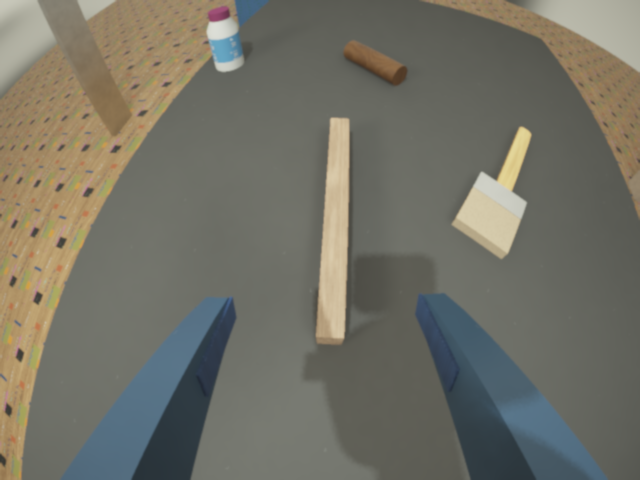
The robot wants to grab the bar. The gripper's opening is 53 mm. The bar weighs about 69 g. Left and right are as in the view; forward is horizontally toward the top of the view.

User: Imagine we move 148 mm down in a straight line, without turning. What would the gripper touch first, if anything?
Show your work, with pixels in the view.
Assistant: Path of the gripper's tip: (326, 307) to (324, 356)
Height above the table: 142 mm to -6 mm
After 139 mm, a finger hits the table at (361, 357).
Answer: The table
